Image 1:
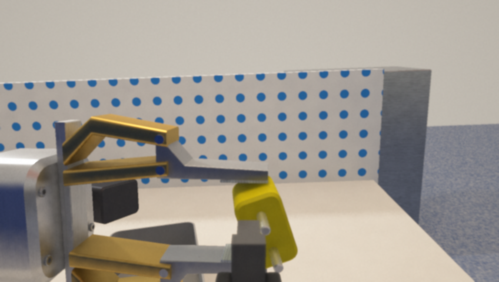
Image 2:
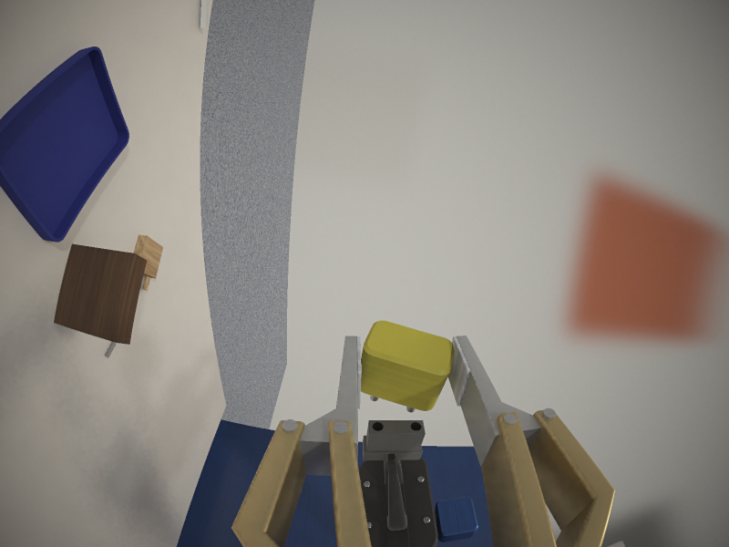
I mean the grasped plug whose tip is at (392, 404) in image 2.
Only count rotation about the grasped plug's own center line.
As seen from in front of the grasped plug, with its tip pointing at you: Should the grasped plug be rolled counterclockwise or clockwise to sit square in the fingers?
clockwise

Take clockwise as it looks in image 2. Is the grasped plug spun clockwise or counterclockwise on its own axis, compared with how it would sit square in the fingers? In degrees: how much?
19° clockwise

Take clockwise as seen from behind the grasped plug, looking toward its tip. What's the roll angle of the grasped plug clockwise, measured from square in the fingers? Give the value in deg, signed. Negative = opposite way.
+19

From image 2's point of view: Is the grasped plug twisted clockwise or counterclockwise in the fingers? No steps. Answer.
clockwise
